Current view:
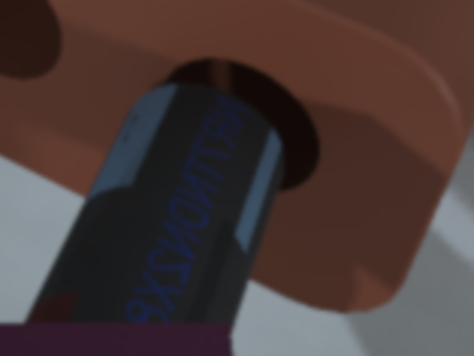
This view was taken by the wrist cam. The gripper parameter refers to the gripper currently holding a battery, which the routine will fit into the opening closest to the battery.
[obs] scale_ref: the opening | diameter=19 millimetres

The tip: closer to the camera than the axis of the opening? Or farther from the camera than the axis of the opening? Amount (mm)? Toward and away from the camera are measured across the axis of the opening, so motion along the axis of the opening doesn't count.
farther, 3.2 mm

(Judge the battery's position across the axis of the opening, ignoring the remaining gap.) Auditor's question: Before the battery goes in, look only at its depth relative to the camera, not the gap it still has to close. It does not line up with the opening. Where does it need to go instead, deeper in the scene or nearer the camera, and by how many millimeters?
Nearer the camera, 3.2 mm

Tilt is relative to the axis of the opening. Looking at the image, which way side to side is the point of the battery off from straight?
Left

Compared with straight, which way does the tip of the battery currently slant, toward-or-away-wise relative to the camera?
Away from the camera

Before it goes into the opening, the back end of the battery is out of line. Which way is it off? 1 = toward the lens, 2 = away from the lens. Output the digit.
1
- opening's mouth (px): (237, 127)
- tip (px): (203, 147)
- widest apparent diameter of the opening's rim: 174 px
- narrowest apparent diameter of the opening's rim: 114 px
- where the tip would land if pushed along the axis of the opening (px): (212, 133)
